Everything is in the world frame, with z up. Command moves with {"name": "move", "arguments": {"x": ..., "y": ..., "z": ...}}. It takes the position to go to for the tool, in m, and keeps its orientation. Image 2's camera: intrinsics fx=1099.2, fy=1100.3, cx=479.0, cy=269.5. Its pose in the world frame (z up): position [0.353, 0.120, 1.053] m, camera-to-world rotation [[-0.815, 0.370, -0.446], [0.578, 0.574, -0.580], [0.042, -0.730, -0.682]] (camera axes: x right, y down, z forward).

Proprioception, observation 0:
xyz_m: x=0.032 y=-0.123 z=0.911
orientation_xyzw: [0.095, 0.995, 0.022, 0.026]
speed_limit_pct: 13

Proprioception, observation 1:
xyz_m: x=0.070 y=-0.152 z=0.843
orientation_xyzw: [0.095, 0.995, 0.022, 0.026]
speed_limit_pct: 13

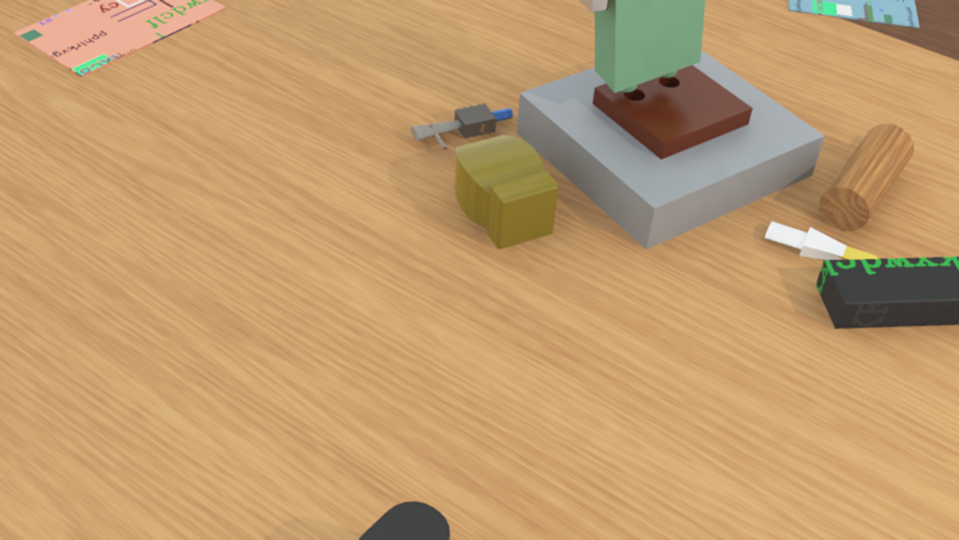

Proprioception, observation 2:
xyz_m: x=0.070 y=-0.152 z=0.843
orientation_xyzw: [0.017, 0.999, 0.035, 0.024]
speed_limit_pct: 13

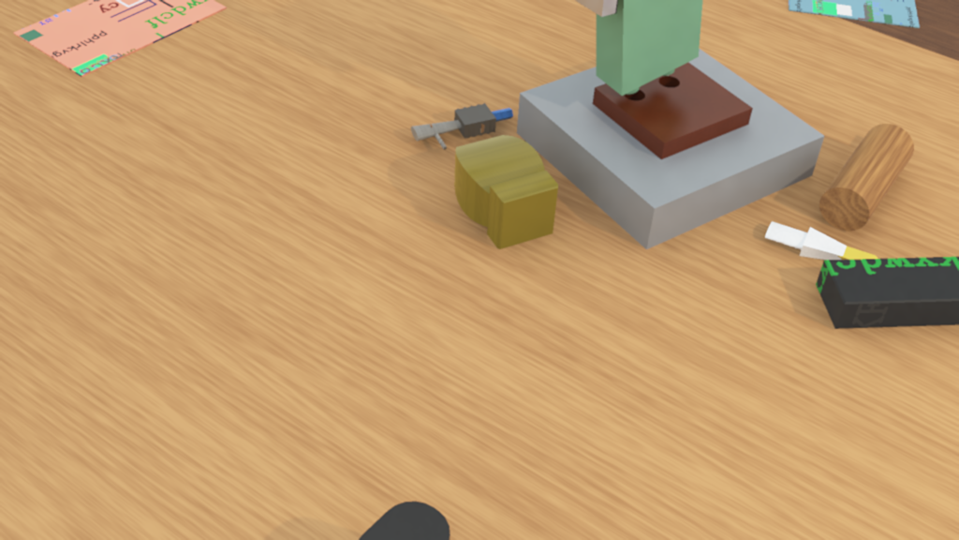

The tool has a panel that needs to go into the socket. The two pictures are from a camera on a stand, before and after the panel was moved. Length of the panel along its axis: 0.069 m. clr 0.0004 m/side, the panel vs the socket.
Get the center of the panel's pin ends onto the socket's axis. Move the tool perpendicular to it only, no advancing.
{"name": "move", "arguments": {"x": 0.067, "y": -0.151, "z": 0.843}}

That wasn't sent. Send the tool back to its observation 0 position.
{"name": "move", "arguments": {"x": 0.032, "y": -0.123, "z": 0.911}}

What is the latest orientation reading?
[0.017, 0.999, 0.035, 0.024]
